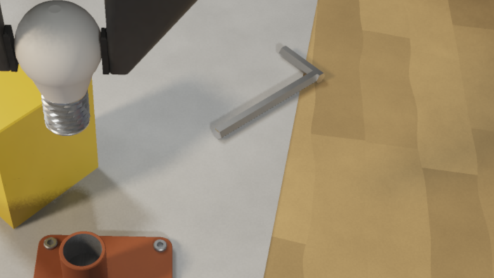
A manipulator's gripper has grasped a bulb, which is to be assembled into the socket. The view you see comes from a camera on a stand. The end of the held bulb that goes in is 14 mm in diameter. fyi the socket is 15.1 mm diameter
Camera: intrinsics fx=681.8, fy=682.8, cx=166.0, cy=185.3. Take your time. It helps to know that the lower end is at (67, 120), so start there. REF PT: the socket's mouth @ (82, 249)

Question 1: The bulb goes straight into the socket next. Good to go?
Yes. It's lined up and straight, so guide it straight in.
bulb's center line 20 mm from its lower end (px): (62, 71)
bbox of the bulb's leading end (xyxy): [45, 105, 89, 136]
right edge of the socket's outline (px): (101, 247)
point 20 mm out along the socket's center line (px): (78, 218)
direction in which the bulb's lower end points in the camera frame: [-0.03, 0.63, 0.77]
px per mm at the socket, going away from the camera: 2.2
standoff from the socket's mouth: 70.3 mm
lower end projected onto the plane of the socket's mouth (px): (82, 249)
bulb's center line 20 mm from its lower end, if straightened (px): (62, 71)
